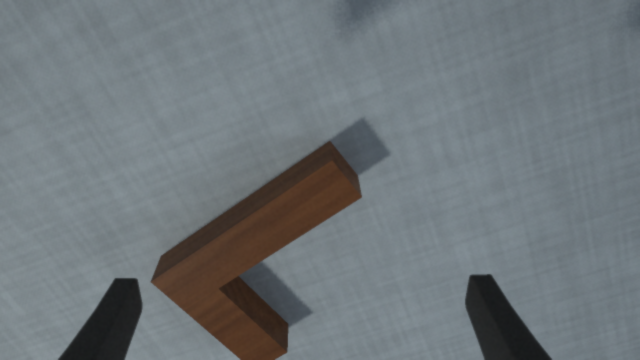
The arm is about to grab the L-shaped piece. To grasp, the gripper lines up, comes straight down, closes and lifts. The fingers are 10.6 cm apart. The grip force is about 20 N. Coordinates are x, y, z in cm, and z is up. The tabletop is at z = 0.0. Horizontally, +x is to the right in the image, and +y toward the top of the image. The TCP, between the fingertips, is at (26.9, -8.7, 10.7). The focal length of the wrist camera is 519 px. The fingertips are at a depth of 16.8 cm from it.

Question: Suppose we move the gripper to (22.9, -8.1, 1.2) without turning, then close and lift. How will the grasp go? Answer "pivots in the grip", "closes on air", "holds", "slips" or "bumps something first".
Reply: bumps something first

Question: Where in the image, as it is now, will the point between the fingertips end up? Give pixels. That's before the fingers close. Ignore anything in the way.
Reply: (220, 150)

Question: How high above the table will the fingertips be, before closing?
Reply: 1.2 cm

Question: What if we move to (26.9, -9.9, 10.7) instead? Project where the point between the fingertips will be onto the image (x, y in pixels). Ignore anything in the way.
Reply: (305, 318)

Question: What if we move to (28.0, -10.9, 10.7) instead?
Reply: (338, 338)

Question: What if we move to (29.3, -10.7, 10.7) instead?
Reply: (374, 333)

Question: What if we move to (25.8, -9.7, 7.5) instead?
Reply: (277, 256)
